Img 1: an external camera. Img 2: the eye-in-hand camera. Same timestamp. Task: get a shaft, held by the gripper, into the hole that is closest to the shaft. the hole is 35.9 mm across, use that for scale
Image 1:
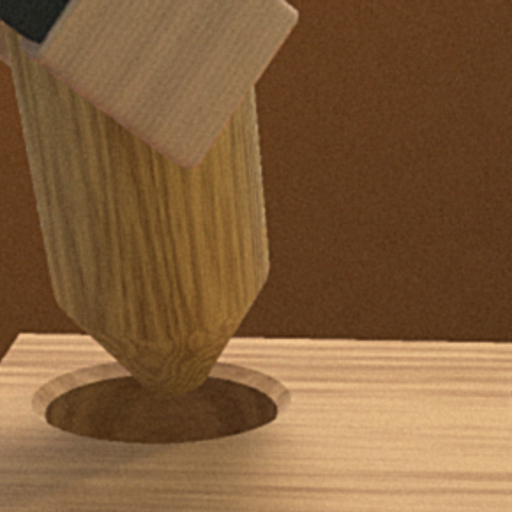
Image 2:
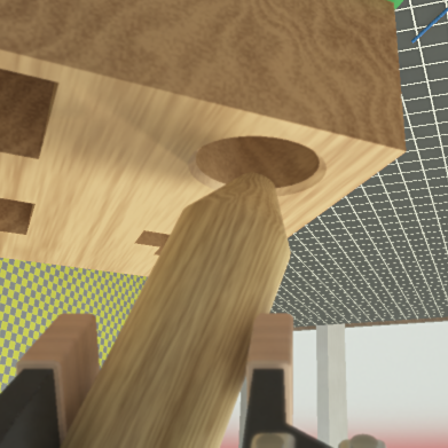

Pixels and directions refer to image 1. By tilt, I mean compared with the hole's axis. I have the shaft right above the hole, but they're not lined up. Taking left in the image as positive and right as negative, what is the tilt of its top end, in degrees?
5°
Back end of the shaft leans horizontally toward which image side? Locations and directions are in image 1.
Left
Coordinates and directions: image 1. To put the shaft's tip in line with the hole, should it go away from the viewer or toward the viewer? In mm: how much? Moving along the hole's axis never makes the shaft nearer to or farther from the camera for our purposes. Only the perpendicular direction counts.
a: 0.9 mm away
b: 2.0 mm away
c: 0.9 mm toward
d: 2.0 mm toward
c
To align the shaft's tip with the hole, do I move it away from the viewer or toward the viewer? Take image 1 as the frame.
Toward
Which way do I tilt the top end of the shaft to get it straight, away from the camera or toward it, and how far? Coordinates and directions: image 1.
Away from the camera, 20 degrees
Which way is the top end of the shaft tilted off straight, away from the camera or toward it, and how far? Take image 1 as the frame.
Toward the camera, 20 degrees
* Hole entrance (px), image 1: [161, 398]
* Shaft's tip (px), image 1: [174, 372]
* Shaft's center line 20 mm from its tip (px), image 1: [159, 266]
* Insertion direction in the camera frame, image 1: [0.01, 0.94, 0.34]
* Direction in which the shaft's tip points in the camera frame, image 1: [0.10, 0.76, 0.64]
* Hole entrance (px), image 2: [257, 169]
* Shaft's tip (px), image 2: [258, 184]
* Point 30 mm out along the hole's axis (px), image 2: [254, 269]
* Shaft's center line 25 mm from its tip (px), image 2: [226, 255]
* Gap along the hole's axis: 3.8 mm
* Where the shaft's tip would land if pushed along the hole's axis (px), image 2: [258, 173]
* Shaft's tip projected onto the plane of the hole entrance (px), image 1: [174, 396]
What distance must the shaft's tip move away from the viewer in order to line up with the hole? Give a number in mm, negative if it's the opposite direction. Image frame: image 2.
-2.2
